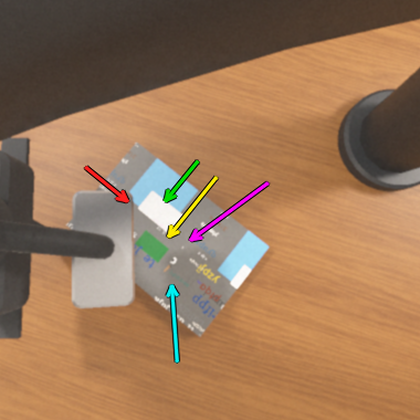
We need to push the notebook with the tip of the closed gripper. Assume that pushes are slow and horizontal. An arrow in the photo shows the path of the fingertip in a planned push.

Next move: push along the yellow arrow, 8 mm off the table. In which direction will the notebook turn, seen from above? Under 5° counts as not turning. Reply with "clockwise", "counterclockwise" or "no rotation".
no rotation
